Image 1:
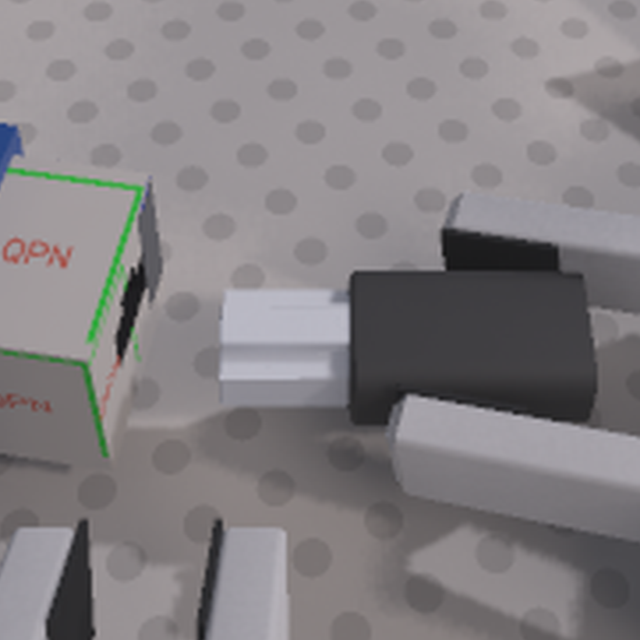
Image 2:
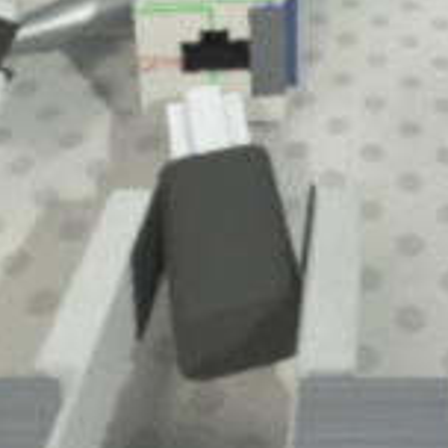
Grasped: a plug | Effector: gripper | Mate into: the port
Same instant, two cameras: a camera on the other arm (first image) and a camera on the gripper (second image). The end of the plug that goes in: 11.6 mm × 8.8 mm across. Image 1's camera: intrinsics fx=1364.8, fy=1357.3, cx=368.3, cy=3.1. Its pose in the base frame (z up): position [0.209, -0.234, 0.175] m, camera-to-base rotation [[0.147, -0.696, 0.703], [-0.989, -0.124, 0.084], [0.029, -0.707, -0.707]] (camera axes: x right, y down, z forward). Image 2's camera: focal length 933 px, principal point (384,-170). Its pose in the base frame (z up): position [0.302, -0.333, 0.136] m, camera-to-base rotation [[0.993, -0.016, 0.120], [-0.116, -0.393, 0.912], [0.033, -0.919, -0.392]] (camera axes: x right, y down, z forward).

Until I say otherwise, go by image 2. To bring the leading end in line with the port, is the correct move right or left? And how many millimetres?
right, 1.0 mm

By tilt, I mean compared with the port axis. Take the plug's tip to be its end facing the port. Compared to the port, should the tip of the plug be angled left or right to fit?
Right.

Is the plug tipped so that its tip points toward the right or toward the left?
Its tip points toward the left.

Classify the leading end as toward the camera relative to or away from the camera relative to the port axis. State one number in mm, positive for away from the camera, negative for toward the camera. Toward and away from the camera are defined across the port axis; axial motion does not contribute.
3.3

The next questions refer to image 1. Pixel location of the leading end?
(221,347)

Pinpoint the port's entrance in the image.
(131,309)

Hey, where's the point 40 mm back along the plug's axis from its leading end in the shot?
(560,346)

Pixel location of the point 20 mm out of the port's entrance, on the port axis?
(299,334)

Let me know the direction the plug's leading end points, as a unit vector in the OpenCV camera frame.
[-1.00, 0.00, -0.03]

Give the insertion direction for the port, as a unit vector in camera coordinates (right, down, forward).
[-0.99, -0.12, 0.08]

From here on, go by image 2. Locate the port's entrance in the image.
(215,56)

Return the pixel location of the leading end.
(204,113)

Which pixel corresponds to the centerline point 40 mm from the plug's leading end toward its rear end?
(240,320)

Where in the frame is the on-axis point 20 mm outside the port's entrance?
(209,136)

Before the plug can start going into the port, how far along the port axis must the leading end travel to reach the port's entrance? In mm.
11.0 mm

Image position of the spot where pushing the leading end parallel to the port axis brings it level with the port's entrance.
(208,71)

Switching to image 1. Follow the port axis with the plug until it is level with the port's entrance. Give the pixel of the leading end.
(130,334)
